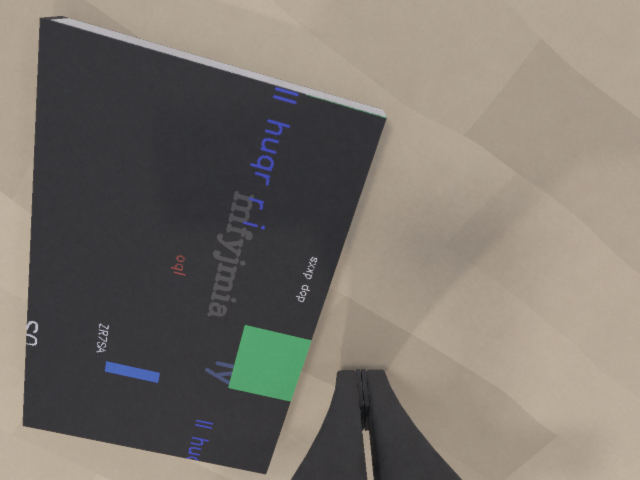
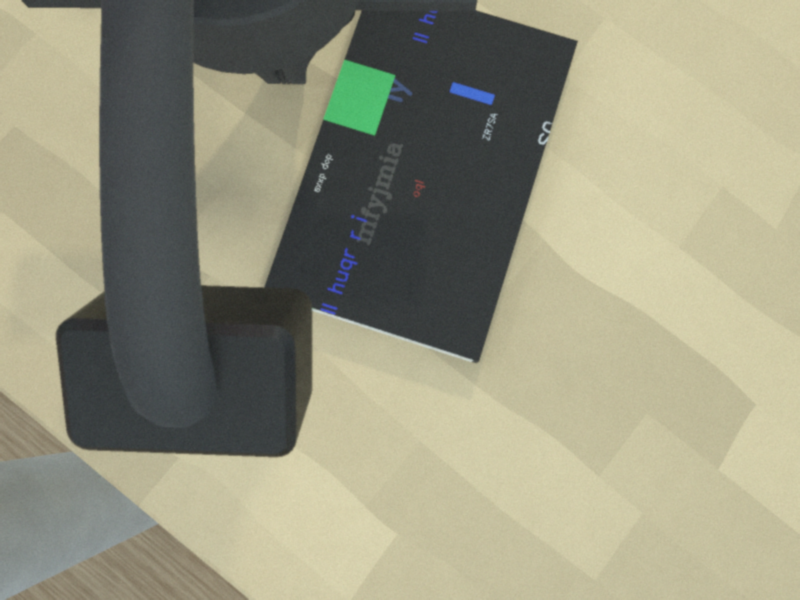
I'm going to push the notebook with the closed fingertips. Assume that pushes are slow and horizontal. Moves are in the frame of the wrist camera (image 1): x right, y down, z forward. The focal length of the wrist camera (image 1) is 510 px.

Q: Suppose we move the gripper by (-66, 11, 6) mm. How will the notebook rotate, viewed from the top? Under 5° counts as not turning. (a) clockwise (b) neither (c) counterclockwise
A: a

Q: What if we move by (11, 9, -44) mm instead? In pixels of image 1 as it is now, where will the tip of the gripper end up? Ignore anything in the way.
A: (420, 467)
